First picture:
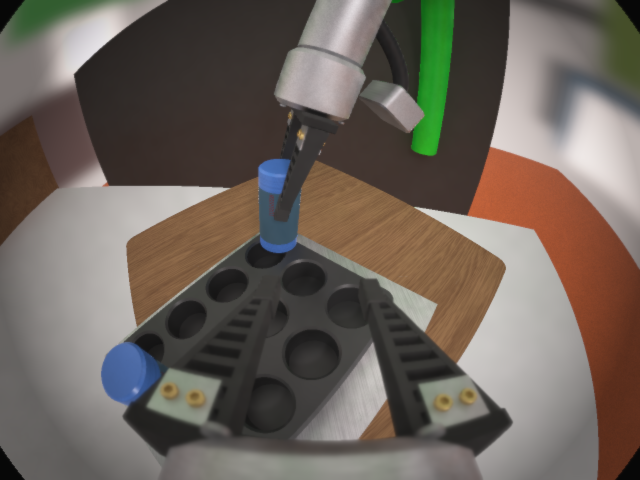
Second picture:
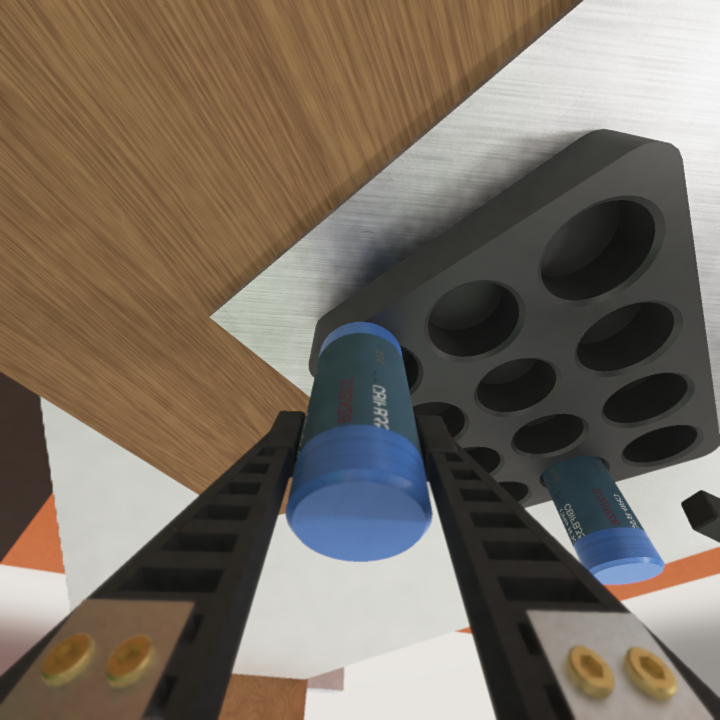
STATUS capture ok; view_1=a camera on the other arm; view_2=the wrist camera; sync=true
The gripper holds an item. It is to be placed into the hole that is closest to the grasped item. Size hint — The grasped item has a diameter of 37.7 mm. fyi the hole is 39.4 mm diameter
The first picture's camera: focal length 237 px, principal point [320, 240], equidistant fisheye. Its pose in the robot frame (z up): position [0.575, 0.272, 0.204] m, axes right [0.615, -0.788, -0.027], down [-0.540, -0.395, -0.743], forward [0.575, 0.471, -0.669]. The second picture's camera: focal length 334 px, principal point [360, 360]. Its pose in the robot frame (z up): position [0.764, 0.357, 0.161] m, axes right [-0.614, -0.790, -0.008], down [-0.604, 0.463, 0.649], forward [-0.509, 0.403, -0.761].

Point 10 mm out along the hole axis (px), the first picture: [263, 245]
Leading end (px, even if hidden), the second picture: [360, 357]
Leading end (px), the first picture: [278, 241]
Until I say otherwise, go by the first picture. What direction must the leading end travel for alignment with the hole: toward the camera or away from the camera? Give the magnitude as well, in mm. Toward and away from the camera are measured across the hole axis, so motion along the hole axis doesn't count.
Toward, 8.6 mm
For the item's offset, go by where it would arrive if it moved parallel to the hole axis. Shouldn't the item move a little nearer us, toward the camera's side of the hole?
Yes
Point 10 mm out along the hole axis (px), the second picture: [380, 390]
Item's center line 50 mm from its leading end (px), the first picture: [279, 199]
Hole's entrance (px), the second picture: [379, 376]
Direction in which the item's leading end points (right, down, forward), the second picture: [0.01, -0.52, 0.85]
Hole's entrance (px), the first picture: [265, 252]
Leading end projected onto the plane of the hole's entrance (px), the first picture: [278, 243]
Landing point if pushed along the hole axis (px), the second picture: [360, 353]
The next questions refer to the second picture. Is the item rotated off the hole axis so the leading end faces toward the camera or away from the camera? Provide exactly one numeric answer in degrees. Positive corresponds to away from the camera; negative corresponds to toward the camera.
9
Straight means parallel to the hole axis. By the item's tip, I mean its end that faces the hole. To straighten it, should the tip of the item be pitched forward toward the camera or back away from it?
The tip should be pitched forward toward the camera.
